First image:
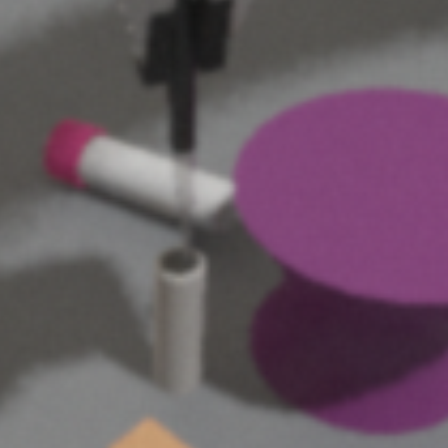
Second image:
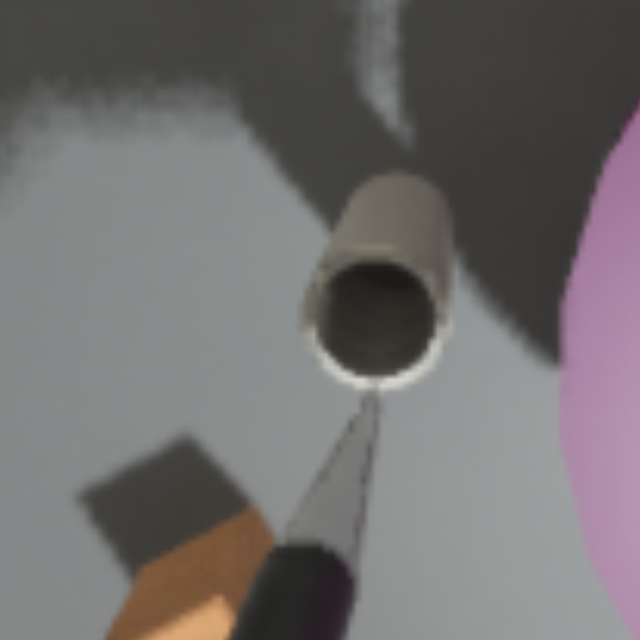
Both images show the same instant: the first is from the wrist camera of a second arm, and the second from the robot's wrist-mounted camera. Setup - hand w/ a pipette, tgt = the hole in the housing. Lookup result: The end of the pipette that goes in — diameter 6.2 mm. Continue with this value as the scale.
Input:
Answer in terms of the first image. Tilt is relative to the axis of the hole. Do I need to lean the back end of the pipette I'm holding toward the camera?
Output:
No.
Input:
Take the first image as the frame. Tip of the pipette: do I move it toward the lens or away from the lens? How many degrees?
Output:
Toward the lens, 3°
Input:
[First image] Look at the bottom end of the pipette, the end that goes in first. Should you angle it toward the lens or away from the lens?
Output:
toward
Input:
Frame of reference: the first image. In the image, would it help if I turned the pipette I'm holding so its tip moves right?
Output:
No
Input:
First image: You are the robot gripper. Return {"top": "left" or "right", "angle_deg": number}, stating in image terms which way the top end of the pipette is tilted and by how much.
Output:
{"top": "left", "angle_deg": 2}
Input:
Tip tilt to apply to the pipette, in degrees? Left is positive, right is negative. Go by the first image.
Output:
+2°
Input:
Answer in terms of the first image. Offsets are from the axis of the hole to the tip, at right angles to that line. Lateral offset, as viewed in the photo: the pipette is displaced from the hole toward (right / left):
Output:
Right
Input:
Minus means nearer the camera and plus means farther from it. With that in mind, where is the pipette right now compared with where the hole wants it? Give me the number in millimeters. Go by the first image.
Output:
-4.7 mm
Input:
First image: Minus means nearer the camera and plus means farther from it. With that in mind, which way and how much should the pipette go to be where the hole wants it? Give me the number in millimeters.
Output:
+4.7 mm
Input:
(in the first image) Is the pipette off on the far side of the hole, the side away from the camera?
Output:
No
